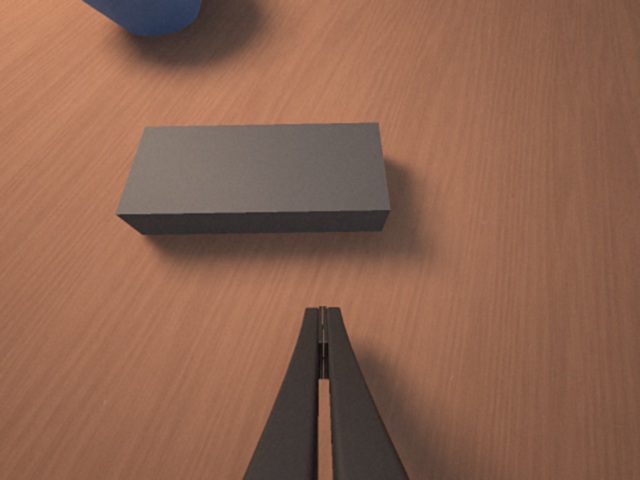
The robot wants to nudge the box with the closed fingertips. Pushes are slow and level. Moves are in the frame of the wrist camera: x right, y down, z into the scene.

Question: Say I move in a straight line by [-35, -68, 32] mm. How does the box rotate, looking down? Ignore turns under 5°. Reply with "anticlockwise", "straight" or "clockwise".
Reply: straight
